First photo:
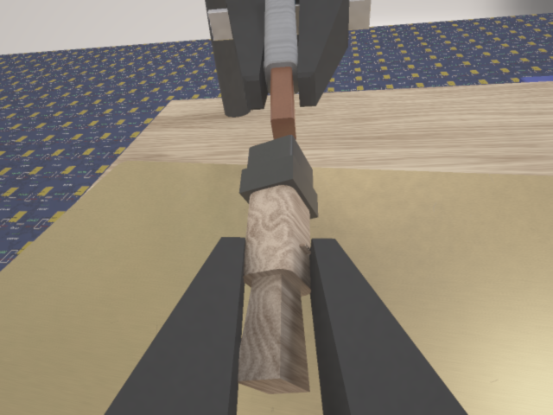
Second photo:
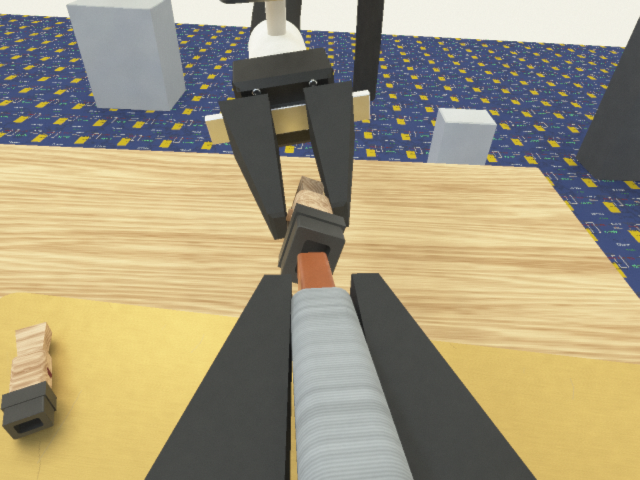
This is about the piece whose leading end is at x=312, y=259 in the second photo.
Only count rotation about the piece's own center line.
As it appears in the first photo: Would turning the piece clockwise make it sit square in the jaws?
yes

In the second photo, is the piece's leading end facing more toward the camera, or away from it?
toward
